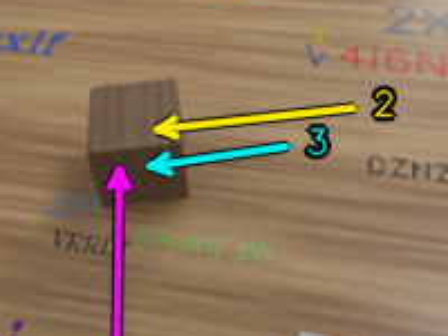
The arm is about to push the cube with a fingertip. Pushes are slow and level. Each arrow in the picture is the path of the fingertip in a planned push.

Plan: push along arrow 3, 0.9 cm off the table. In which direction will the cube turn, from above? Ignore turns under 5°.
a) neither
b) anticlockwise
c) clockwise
c
